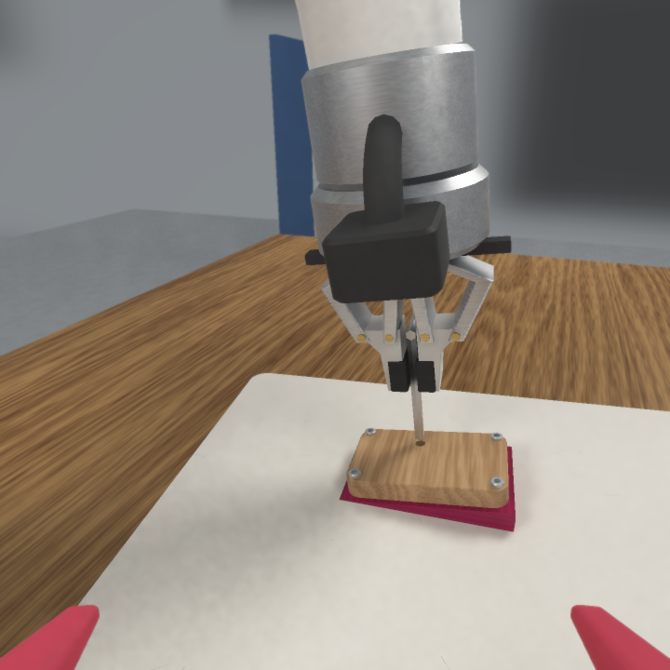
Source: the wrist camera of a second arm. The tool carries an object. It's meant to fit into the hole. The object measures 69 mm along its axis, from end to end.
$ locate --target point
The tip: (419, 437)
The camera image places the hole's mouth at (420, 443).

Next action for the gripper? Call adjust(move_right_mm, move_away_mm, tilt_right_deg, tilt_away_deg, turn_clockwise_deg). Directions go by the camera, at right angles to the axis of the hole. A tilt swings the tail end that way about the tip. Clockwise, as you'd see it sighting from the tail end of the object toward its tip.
adjust(0.0, 0.0, 0, 0, 0)
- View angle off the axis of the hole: 56°
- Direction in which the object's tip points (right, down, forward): [0.13, 0.92, 0.37]
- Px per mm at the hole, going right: 1.7
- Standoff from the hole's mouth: 3.8 mm
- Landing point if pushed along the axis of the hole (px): (420, 443)
